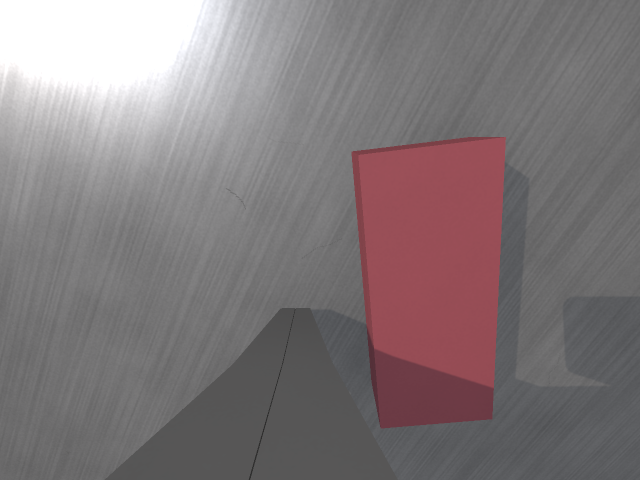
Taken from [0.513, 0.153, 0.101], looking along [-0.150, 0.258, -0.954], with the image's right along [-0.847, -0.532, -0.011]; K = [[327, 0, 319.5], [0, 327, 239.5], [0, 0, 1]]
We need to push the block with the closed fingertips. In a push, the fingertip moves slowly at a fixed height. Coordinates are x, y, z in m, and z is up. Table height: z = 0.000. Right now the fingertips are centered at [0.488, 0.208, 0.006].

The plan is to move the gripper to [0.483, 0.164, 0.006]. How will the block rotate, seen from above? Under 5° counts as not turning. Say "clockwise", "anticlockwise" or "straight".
clockwise
